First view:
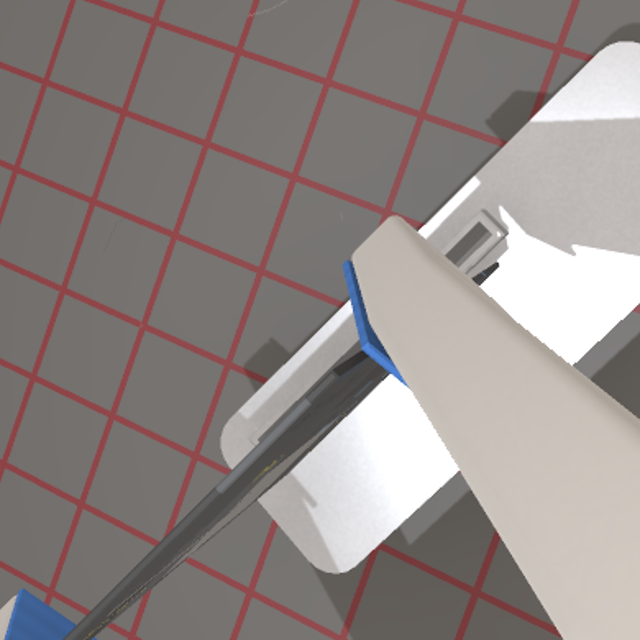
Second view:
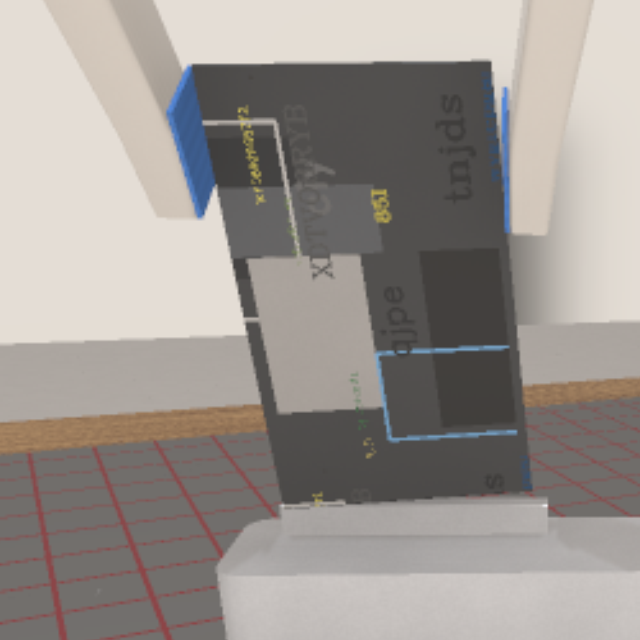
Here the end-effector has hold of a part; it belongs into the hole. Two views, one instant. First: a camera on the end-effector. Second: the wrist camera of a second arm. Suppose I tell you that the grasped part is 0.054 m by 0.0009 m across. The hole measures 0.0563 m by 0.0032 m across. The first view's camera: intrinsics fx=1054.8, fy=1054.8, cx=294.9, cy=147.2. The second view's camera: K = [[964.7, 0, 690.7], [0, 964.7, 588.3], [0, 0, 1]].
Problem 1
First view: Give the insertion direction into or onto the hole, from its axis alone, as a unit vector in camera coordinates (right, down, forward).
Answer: [0.30, 0.05, 0.95]
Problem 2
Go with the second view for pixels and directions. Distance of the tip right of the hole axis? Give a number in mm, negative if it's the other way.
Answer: -1.6
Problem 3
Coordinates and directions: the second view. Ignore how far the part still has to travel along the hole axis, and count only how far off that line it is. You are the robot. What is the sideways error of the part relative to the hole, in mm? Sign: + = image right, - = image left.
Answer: -1.6 mm
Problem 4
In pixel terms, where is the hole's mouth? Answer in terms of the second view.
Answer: (417, 500)
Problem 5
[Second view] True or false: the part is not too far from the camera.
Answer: True
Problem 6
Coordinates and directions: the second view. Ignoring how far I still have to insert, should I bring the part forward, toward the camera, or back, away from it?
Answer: I should bring it back.
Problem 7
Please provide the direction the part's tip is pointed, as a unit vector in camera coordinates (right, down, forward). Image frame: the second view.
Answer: [0.02, 0.91, 0.41]
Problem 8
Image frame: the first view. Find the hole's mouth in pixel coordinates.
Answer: (371, 340)
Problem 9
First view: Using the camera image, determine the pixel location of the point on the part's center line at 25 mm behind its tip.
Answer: (344, 406)
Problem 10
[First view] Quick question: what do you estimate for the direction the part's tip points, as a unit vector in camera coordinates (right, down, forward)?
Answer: [0.35, -0.01, 0.94]
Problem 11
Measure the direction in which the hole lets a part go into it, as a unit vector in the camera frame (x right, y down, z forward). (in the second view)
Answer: [-0.05, 0.92, 0.40]
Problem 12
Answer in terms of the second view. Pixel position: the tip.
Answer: (410, 499)
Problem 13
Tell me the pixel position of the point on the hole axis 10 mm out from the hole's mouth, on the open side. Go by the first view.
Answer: (357, 347)
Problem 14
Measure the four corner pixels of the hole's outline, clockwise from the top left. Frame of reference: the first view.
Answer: (257, 439), (479, 221), (492, 234), (268, 453)
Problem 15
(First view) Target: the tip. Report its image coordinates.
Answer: (388, 371)
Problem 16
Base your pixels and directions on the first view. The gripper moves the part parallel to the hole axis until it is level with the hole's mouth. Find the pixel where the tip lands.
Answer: (391, 369)
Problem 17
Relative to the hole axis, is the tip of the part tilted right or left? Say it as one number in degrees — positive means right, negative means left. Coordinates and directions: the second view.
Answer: +4
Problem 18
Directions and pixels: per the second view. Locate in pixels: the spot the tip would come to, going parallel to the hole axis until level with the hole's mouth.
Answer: (411, 509)
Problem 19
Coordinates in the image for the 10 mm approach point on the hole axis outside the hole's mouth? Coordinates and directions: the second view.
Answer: (415, 458)
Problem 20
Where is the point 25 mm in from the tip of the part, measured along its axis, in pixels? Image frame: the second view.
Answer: (393, 388)
